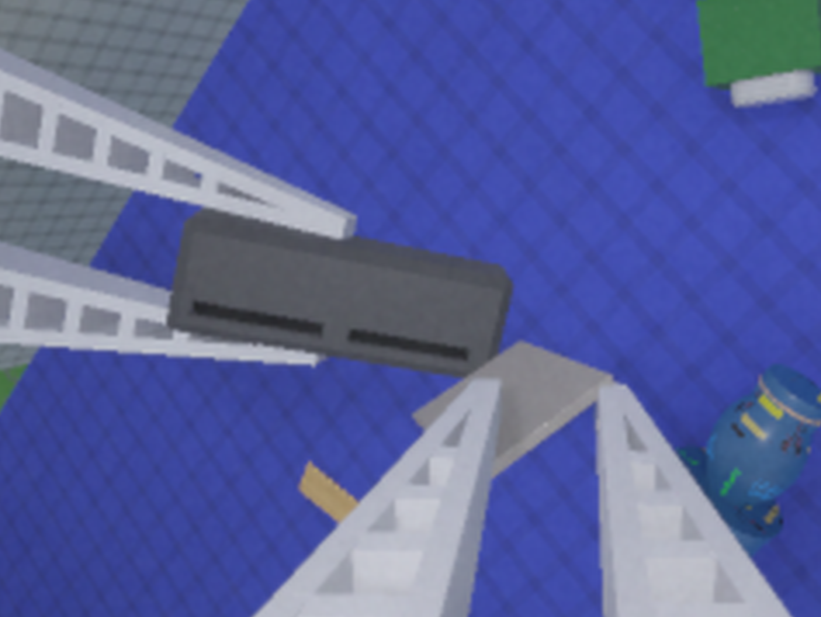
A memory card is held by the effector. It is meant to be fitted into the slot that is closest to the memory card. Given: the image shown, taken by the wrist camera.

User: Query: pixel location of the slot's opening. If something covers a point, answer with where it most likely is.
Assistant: [410, 345]
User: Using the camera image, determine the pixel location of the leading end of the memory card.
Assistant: [469, 380]
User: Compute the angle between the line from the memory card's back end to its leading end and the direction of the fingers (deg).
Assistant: 31 degrees
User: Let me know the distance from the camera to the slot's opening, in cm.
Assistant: 18.5 cm
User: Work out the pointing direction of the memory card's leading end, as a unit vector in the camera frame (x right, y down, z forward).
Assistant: [-0.51, -0.08, 0.85]
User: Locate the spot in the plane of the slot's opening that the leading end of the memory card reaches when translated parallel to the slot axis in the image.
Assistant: [460, 344]
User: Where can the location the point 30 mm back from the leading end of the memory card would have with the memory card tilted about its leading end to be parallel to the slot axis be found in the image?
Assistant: [487, 446]
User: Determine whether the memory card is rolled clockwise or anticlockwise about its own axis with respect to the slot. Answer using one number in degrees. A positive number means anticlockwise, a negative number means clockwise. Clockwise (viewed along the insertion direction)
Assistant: 39
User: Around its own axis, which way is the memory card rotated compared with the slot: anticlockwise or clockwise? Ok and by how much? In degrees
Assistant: anticlockwise, 39 degrees
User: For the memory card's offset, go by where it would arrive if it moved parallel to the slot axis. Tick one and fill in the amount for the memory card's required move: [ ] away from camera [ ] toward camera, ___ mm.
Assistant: Toward camera, 1.8 mm
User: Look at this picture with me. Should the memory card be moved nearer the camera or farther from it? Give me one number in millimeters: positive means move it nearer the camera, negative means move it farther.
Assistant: +1.8 mm
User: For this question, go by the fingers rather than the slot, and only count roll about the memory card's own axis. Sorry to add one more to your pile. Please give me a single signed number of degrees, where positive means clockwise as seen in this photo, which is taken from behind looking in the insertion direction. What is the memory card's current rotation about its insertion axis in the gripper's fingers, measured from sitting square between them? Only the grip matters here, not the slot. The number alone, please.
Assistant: -29
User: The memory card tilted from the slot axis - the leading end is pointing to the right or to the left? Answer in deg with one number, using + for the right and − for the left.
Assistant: -19
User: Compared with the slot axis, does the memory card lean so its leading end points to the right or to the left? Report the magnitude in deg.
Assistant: left, 19 degrees
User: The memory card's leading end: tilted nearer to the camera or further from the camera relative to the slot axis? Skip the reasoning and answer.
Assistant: further
